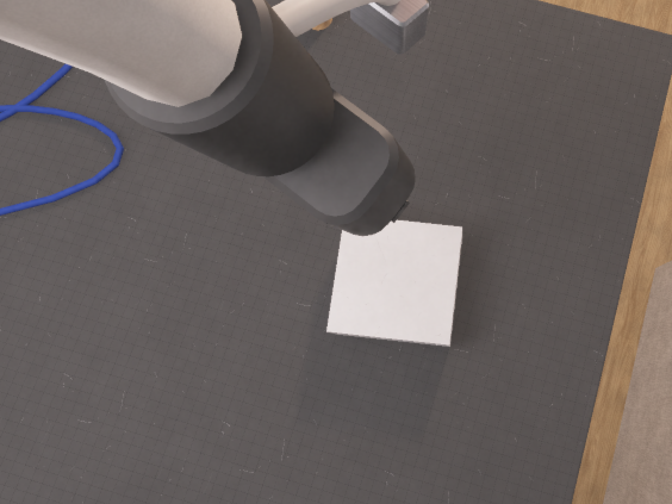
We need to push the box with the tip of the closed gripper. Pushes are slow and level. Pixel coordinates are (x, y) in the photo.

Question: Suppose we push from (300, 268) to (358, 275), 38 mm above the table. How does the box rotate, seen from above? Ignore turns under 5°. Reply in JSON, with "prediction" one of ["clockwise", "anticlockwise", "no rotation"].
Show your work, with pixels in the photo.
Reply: In the photo, it goes mostly right.
The center of mass is at (398, 282).
The push's line passes through the center of mass.
Pushing right, through the center of mass, slides it with almost no turn.
Answer: {"prediction": "no rotation"}
